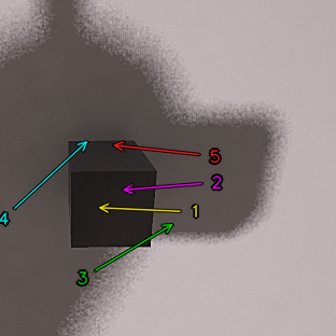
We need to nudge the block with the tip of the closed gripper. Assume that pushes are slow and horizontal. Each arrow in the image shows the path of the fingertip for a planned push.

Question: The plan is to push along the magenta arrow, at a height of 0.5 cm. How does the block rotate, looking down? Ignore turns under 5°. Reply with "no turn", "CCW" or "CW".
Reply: CW
